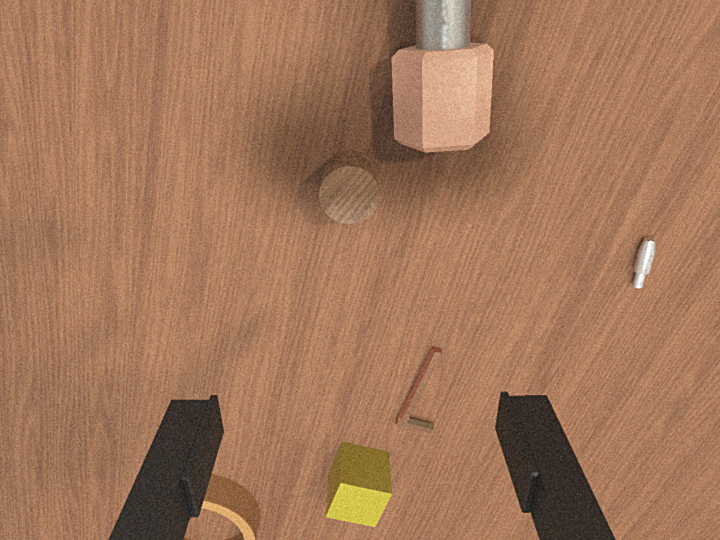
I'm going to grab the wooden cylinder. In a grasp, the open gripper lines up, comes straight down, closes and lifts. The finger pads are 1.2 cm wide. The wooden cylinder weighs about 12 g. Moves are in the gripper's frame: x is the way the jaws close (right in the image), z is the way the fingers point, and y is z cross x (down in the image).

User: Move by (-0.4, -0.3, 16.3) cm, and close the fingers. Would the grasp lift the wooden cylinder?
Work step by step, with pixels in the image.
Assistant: Open fingertips: (284, 184) and (414, 182)
Their height above the table: 1.5 cm
Way in: clear.
The fingers overlap it by 1.3 cm from their tips.
Width at the pads: 3.0 cm
Once gripped, the pads press on it head-on.
Weight: about 12 g
Center of mass: (349, 186), 0.2 cm horizontally from the middle of where it's gripped
The pads can hold that.
Answer: Yes

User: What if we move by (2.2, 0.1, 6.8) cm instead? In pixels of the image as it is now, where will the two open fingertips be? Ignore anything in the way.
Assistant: (325, 278) and (511, 276)

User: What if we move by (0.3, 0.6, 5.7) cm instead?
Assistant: (270, 308) and (464, 306)

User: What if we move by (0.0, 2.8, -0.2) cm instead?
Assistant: (233, 496) and (486, 492)

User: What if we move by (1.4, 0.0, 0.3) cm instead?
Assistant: (280, 403) and (550, 400)
